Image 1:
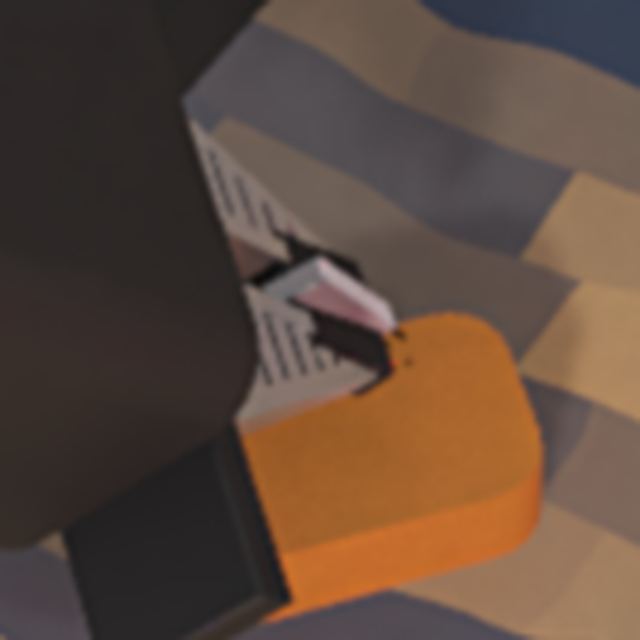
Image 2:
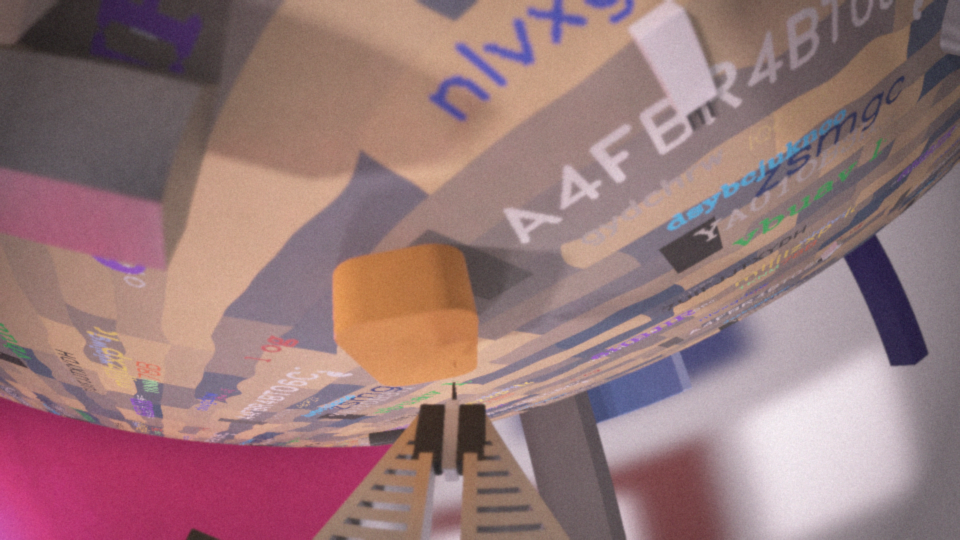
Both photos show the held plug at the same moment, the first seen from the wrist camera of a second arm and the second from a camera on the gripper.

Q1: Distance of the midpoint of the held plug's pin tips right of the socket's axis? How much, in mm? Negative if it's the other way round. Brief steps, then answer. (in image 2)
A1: Tip at [454, 387], socket at [455, 364]
Gap along the axis ≈ 7.3 mm
Pushed straight in, it lands at [450, 364]
Its miss has a component of 5.6 px left
Scale that way ≈ 3.24 px/mm
Offset = 5.6 / 3.24 = 1.7 mm
So: -1.7
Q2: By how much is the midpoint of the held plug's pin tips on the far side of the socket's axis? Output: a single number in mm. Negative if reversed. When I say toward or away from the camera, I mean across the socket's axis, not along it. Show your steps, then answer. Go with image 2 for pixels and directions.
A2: Image 2: tip at [454, 387], socket at [455, 364]
Image 1: tip at [387, 344], socket at [392, 364]
Let g be the gap along the axis, d the offset away from image 2's camera, and s the offset to the right in image 2
s ≈ -1.7 mm
In image 2 it looks 6.9 mm out along the axis: 0.97 g + 0.26 d = 6.9
In image 1 it looks -0.4 mm across the axis (right is positive): 0.98 d - 0.18 s = -0.4
Solving: g = 7.3 mm, d = -0.7 mm
So: -0.7
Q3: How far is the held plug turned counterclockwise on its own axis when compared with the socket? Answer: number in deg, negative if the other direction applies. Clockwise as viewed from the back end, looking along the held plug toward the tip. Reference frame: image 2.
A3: 0
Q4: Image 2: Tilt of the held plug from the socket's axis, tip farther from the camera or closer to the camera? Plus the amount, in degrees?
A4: 26 degrees farther
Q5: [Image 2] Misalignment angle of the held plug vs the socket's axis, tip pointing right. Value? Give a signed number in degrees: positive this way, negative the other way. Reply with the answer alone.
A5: 11
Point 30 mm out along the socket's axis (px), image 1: [378, 232]
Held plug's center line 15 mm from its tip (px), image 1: [340, 314]
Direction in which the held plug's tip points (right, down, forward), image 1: [0.28, 0.23, 0.93]
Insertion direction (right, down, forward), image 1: [-0.06, 0.55, 0.83]
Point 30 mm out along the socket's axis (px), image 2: [475, 459]
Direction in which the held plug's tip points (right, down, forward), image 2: [-0.01, -0.57, 0.82]
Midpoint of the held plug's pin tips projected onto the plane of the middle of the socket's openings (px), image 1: [390, 375]
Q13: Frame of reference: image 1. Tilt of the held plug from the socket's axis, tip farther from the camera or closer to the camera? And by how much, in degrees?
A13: 17 degrees farther
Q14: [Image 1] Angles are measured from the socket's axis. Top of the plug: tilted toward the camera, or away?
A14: Toward
